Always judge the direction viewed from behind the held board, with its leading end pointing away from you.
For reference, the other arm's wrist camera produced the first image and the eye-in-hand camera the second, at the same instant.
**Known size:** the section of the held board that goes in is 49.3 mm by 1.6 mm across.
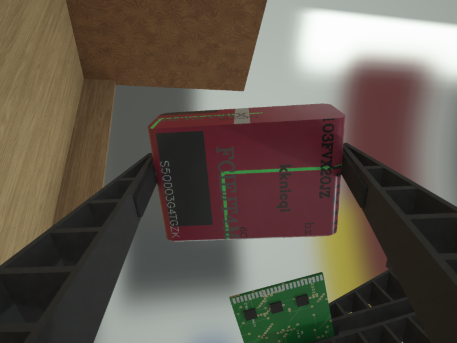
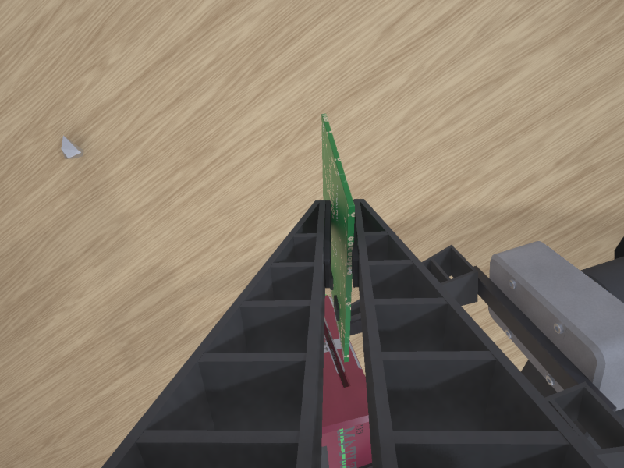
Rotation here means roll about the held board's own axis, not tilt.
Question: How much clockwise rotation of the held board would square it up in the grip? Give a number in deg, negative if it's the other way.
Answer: 8

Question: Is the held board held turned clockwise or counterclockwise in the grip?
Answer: Counterclockwise
